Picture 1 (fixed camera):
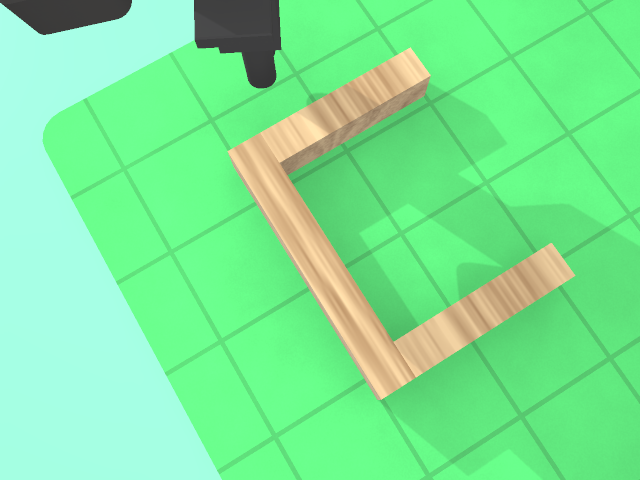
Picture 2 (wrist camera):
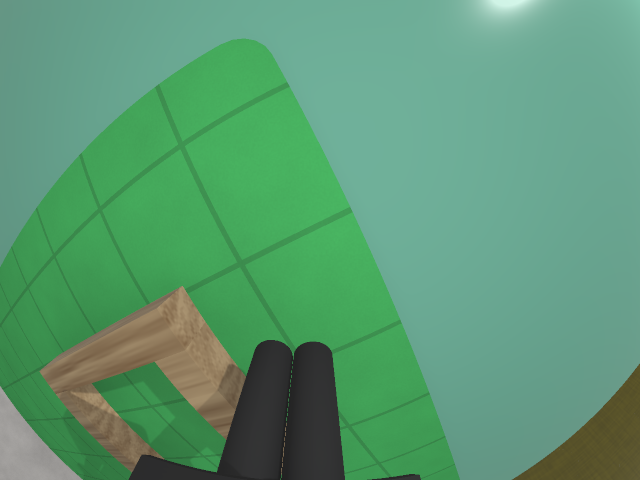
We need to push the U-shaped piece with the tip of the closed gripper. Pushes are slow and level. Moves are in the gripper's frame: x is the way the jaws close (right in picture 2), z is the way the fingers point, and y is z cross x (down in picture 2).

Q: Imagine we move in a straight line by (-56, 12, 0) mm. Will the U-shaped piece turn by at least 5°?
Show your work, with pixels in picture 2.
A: The push goes from (293, 355) to (155, 364).
In picture 2, it goes mostly left.
The center of mass is at (132, 398). Projected to the push's height, it's at (127, 404).
The push's line passes above the center of mass.
Pushing left, above the center of mass, turns it counterclockwise.
Answer: Yes
